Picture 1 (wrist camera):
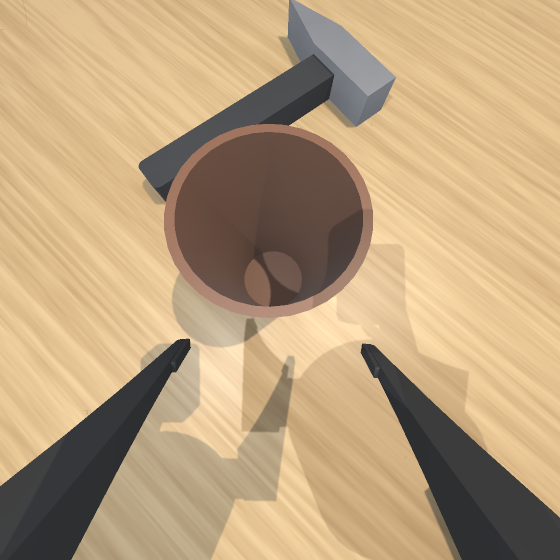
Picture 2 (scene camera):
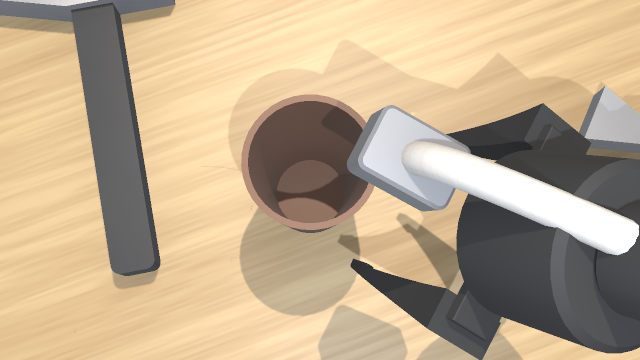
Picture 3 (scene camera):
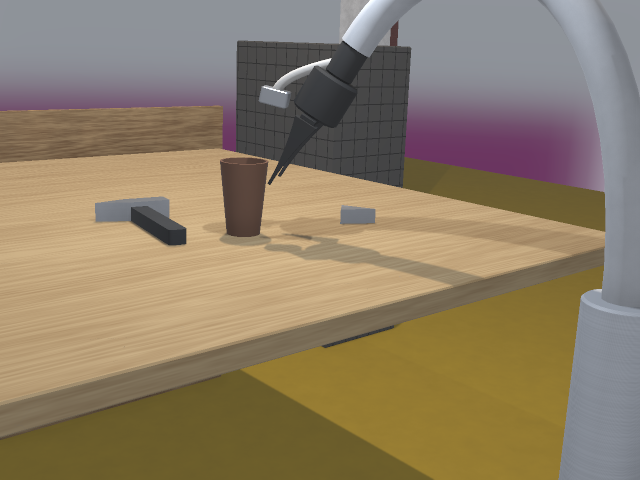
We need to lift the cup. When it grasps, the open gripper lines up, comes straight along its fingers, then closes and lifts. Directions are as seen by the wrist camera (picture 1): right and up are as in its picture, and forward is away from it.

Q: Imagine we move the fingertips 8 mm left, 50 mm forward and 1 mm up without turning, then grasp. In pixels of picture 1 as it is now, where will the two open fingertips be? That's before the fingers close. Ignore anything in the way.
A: [207, 320] and [321, 323]

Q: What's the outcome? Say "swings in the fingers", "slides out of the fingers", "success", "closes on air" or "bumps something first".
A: closes on air
